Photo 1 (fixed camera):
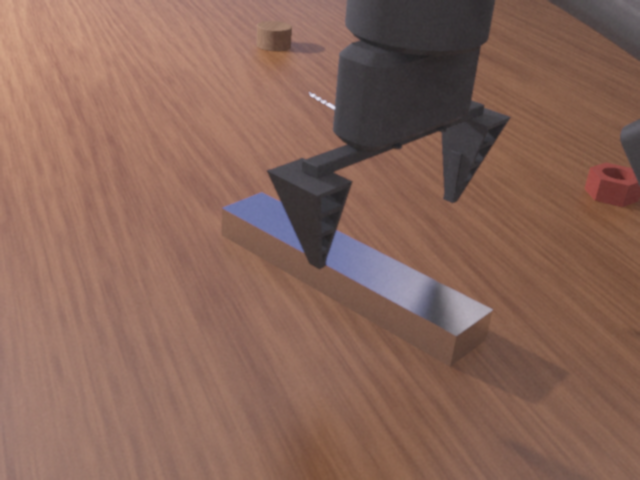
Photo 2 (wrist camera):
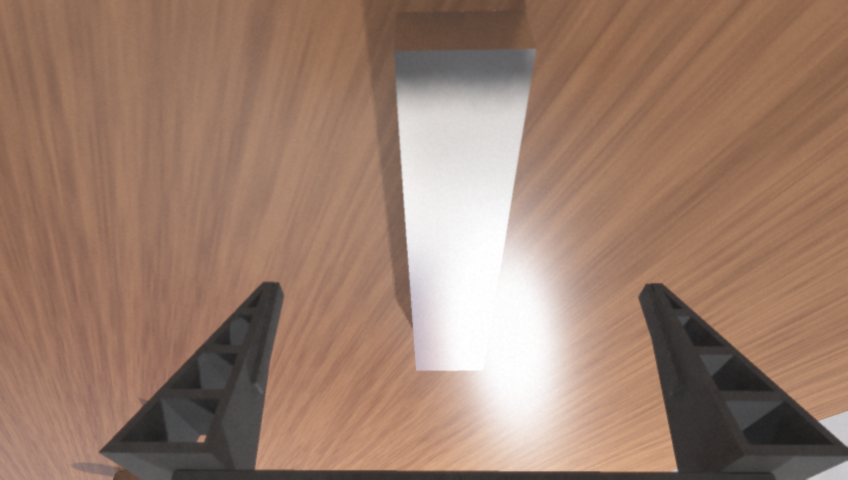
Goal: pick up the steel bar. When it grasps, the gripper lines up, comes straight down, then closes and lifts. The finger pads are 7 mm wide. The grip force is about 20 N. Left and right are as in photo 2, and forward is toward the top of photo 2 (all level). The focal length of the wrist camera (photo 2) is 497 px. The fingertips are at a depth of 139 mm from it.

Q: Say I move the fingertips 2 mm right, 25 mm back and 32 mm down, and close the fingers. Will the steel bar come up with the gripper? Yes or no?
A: Yes

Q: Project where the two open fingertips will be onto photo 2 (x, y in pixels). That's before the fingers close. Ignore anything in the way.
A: [318, 252] and [597, 253]

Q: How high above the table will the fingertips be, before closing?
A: 13 mm
